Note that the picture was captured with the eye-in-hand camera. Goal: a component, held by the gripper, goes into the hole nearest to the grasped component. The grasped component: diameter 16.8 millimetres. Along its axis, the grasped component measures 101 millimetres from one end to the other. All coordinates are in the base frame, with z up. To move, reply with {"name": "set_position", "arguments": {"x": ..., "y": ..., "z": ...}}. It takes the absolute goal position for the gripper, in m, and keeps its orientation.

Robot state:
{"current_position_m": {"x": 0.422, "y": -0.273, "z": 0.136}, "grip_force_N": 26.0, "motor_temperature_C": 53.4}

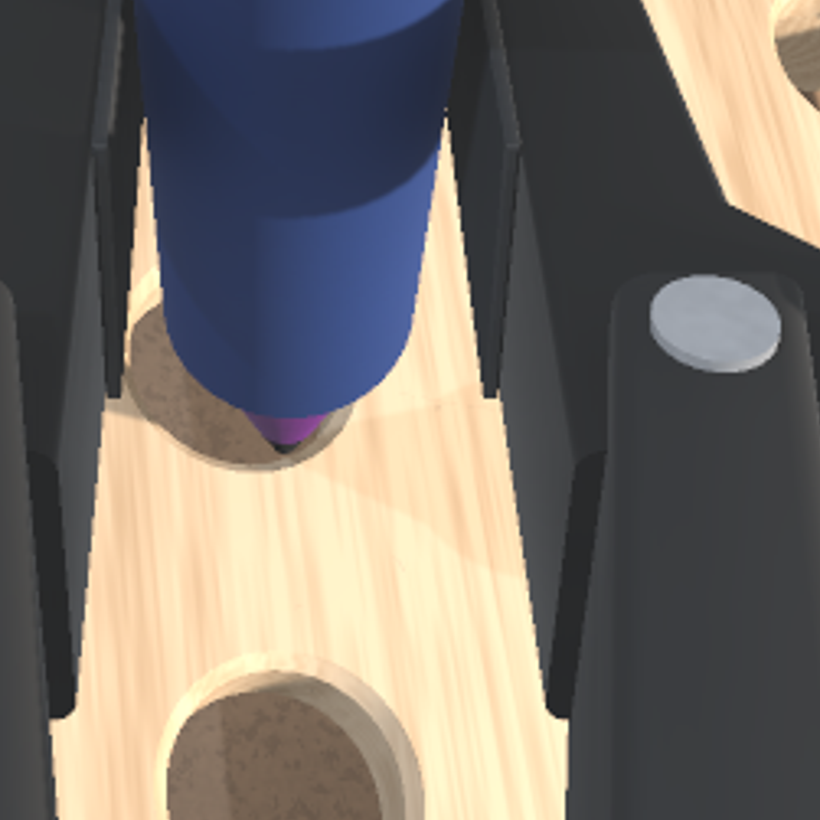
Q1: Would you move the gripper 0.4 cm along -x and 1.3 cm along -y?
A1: {"name": "set_position", "arguments": {"x": 0.418, "y": -0.286, "z": 0.136}}
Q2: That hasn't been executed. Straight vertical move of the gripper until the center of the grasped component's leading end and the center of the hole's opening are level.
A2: {"name": "set_position", "arguments": {"x": 0.422, "y": -0.273, "z": 0.136}}
